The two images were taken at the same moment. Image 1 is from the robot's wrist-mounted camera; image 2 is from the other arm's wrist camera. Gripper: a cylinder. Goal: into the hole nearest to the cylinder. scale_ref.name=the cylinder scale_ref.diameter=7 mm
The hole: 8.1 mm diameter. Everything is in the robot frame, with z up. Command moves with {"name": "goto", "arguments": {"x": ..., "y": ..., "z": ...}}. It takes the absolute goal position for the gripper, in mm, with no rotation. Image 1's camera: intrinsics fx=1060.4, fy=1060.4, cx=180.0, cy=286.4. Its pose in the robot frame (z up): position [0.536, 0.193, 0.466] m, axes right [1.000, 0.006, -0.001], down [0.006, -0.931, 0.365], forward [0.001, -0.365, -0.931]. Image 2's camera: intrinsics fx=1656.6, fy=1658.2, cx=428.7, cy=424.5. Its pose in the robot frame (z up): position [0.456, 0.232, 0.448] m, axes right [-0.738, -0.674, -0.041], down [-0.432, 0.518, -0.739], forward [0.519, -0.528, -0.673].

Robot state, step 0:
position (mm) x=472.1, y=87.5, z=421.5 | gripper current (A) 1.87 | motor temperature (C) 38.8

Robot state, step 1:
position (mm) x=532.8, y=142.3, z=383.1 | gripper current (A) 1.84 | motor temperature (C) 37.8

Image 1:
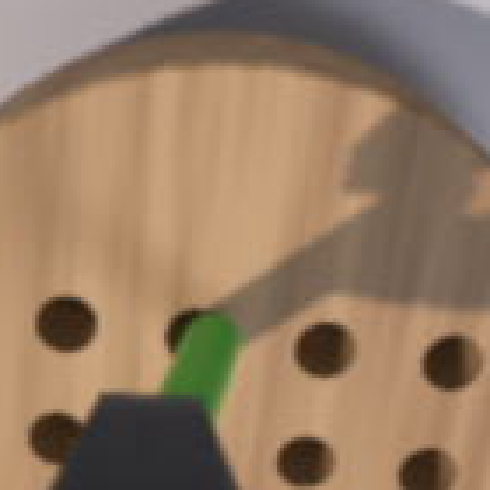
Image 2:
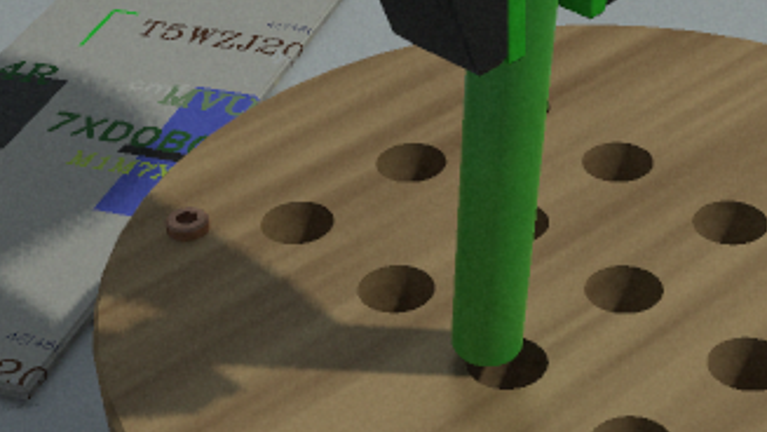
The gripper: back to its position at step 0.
{"name": "goto", "arguments": {"x": 472.1, "y": 87.5, "z": 421.5}}

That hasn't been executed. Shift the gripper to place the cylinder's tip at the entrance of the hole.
{"name": "goto", "arguments": {"x": 530.7, "y": 141.7, "z": 380.9}}
